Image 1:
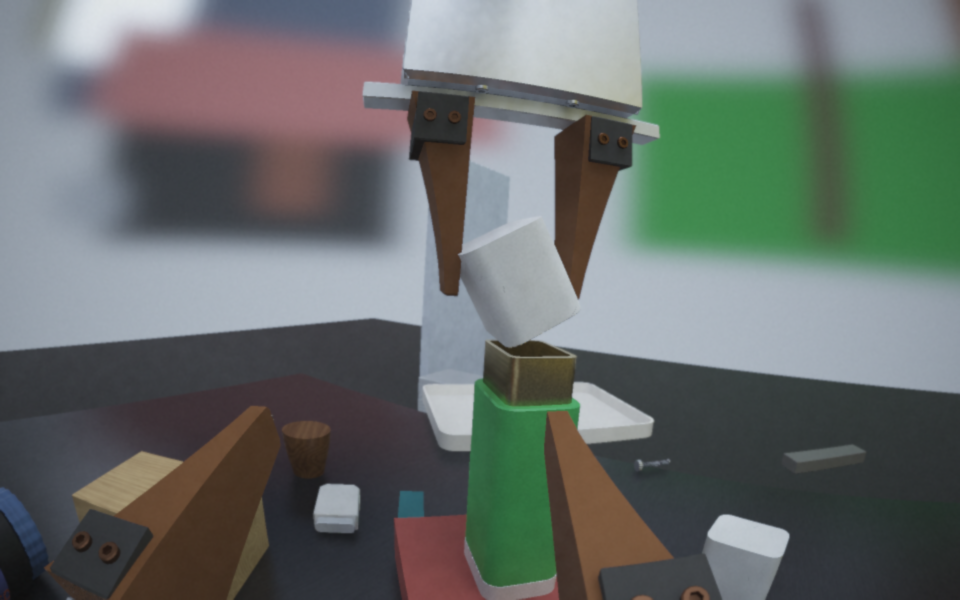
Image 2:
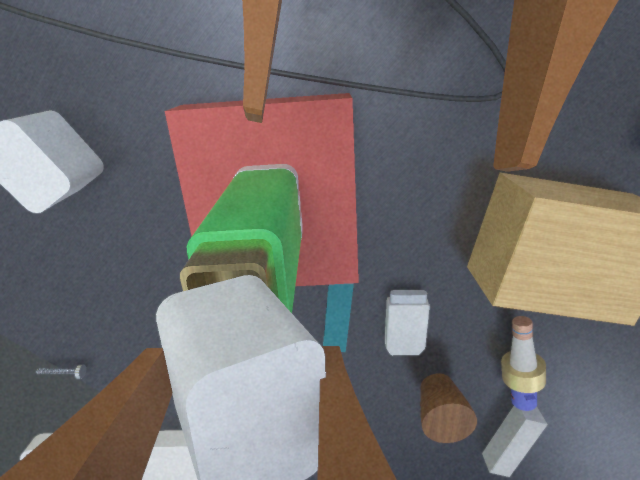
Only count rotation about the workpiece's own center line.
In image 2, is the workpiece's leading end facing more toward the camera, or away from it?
Away
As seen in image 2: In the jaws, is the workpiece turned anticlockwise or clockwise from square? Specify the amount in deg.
0 deg
